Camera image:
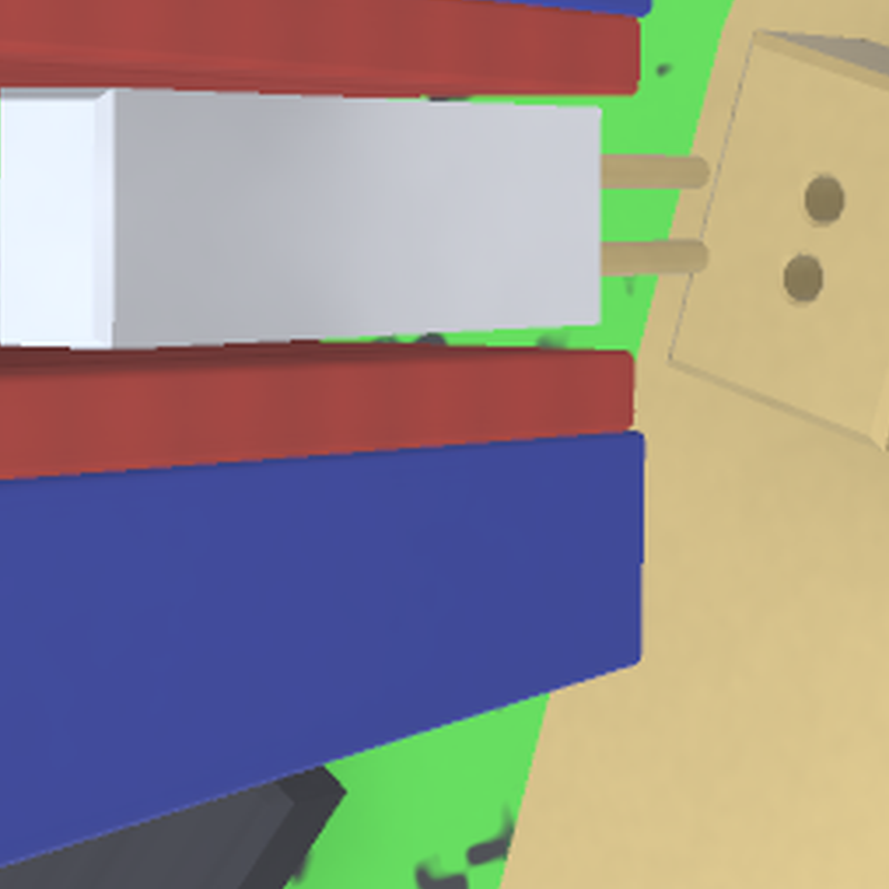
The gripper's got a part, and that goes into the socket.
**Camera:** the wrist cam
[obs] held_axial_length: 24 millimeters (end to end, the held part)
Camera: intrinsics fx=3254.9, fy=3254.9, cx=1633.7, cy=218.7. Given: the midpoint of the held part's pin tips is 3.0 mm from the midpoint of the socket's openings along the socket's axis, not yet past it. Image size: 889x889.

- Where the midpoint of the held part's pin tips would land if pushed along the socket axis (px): (757,215)
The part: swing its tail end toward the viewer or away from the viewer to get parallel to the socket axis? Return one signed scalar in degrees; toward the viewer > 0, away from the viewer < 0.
1
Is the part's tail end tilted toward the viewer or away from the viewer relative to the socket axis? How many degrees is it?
Away, 1°
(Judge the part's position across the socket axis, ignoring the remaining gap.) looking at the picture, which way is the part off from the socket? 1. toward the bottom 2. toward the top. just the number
2
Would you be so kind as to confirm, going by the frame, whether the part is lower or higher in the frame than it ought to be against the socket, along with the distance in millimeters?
Higher, 1 mm
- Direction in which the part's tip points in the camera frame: [0.37, 0.00, 0.93]
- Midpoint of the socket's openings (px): (810,238)
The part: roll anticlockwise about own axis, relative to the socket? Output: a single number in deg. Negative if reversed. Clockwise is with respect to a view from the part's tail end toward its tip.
17
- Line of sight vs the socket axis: 35°
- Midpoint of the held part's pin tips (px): (696,214)
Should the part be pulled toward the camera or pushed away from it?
pulled
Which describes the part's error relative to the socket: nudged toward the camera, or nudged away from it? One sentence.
It's nudged away from the camera.
